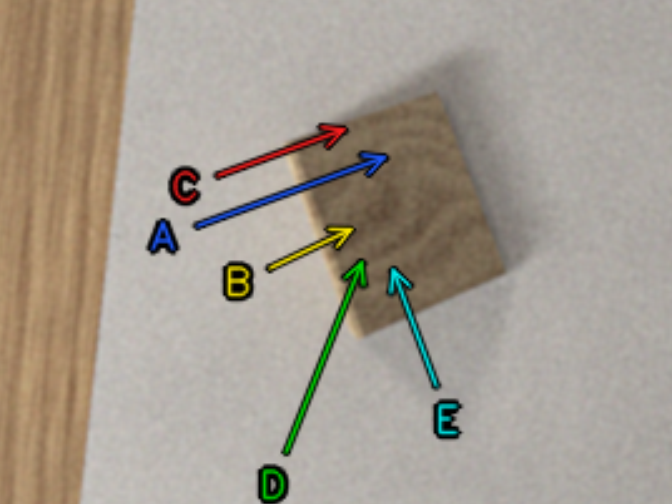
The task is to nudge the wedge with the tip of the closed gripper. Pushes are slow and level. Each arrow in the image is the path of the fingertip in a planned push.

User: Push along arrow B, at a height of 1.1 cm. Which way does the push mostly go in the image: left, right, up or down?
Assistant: right

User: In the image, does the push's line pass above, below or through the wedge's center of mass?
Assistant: Through it

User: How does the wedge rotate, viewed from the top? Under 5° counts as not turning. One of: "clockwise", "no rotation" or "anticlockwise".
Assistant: no rotation
